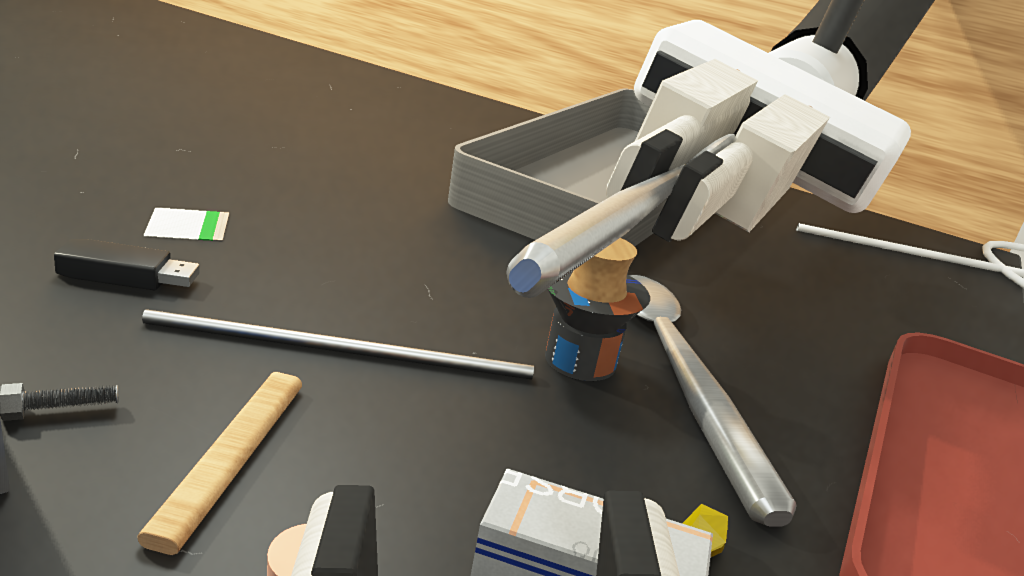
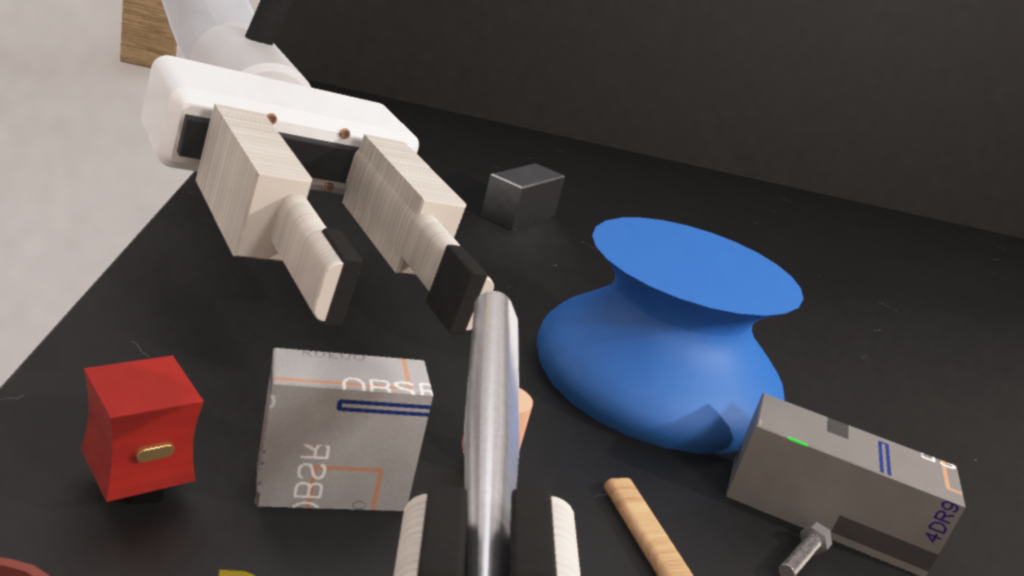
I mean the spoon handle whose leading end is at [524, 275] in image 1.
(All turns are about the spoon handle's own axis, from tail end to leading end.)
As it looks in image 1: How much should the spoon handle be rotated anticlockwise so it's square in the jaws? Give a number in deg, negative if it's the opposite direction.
20.3

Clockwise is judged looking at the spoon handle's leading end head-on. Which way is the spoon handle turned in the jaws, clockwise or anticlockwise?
clockwise
